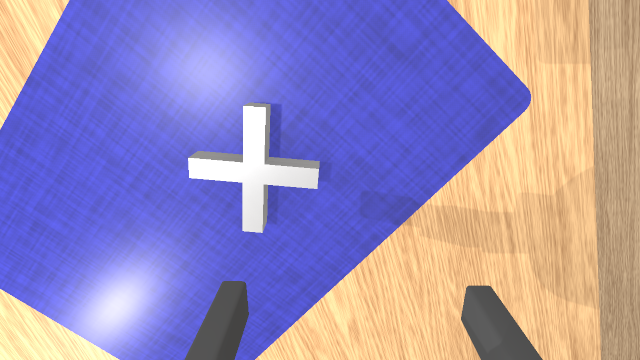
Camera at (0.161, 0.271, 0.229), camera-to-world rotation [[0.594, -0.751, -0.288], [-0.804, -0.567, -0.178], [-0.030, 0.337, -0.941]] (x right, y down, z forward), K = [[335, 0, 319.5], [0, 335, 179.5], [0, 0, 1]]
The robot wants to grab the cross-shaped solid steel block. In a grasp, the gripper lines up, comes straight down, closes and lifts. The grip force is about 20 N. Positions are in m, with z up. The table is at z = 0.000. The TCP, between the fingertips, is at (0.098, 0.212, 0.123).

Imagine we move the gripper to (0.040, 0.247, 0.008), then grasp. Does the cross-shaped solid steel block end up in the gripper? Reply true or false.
true

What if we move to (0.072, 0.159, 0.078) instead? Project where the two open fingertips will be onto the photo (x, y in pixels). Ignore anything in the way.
(320, 321) and (468, 324)

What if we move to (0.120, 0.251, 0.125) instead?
(183, 200) and (426, 202)
